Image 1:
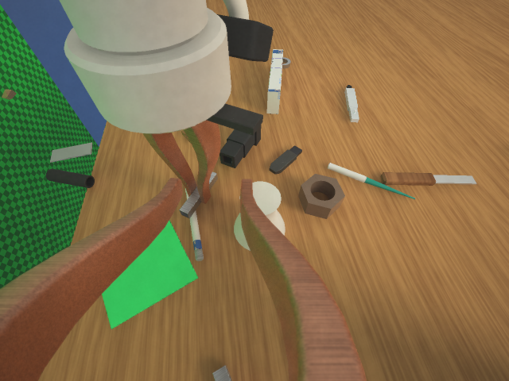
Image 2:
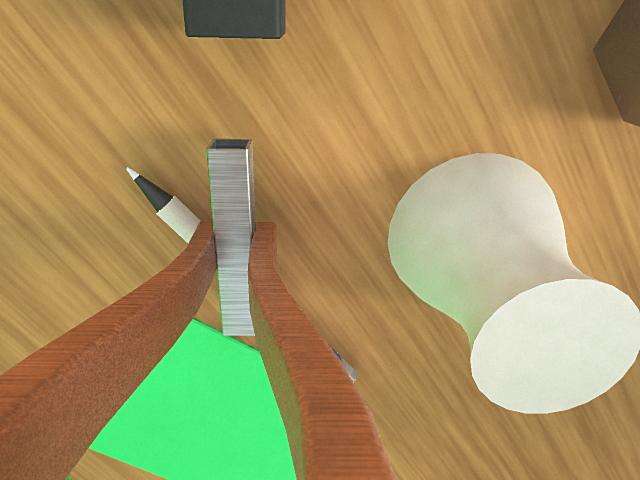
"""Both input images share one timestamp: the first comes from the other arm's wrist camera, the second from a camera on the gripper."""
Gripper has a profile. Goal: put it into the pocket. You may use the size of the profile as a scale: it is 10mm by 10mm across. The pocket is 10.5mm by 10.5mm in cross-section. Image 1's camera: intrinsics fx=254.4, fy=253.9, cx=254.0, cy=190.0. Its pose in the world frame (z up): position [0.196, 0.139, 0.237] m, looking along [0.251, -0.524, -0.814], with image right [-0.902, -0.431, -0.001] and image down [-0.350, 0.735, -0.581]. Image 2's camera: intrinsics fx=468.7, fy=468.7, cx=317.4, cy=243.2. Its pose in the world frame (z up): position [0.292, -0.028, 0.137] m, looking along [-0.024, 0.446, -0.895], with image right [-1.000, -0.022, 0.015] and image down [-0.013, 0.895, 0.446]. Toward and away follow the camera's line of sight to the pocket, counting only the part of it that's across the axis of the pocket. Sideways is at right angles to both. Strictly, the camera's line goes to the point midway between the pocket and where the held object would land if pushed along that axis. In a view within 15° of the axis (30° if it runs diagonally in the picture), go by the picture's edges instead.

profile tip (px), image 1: (213,174)
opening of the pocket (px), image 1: (227,160)
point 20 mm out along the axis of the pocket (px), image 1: (218,172)
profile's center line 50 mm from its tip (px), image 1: (187,210)
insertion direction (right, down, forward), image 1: [0.43, -0.73, 0.52]
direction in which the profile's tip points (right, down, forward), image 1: [0.43, -0.74, 0.52]
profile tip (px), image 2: (230,143)
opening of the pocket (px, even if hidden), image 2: (239,35)
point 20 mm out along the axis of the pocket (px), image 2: (243,126)
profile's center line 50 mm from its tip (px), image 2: (240,312)
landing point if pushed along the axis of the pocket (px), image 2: (223,35)
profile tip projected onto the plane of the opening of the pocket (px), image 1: (224,159)
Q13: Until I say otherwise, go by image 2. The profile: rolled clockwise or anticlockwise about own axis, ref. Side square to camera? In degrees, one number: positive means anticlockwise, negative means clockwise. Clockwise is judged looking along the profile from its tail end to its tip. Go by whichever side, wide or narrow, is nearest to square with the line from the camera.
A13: 10
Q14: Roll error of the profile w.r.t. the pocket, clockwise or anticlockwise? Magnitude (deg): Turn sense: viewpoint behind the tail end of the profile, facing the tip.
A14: 0°
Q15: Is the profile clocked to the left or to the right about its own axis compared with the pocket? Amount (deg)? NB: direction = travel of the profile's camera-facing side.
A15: 0°
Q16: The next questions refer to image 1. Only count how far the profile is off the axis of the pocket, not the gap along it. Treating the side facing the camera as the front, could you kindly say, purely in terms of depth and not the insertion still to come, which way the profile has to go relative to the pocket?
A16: Toward the front
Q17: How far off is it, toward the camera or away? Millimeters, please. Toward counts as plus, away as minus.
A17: -2.0 mm
